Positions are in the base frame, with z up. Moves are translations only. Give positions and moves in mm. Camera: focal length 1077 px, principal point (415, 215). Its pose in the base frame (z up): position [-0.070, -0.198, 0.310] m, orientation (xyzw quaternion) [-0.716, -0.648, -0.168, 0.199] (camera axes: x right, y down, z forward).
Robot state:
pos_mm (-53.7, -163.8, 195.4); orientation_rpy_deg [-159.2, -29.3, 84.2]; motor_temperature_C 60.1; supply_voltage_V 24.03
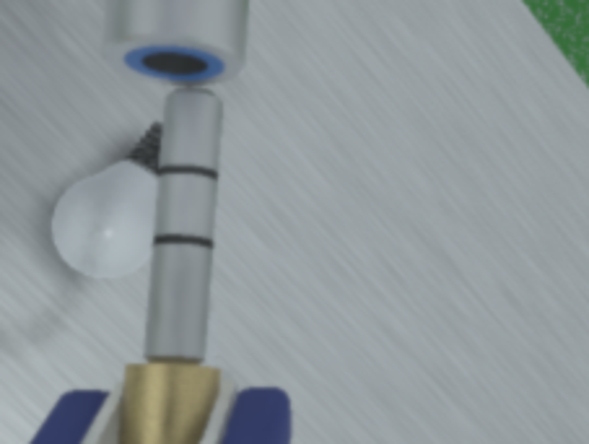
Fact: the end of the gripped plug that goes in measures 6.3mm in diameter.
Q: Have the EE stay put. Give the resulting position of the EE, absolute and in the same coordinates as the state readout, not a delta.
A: (-53.7, -163.8, 195.4)
